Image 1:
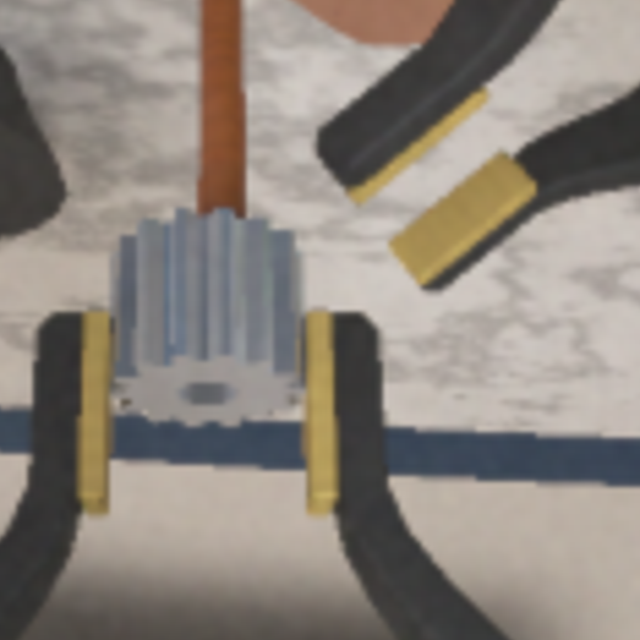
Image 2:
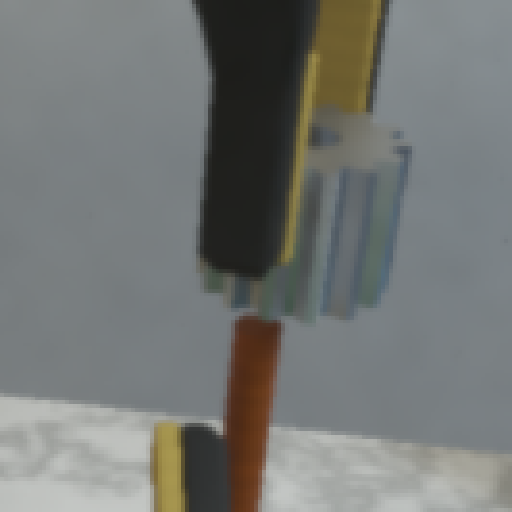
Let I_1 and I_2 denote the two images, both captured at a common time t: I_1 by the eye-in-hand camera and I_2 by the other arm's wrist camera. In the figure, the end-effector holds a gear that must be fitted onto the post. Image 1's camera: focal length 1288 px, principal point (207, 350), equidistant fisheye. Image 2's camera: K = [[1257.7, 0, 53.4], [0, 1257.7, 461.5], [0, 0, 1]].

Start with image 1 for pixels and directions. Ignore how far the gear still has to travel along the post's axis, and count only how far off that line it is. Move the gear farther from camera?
Yes
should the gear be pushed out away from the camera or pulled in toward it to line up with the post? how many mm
pushed out away from the camera, 2 mm
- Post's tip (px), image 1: (222, 220)
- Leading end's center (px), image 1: (207, 253)
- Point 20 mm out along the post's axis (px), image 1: (223, 396)
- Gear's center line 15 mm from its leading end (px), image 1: (207, 389)
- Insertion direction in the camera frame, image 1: [0.00, -0.92, 0.40]
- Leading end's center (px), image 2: (290, 279)
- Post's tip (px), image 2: (258, 324)
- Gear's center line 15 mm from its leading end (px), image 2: (308, 140)
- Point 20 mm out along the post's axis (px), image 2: (279, 143)
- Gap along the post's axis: 5 mm
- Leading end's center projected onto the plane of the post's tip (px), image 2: (285, 323)
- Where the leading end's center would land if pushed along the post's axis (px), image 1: (207, 209)
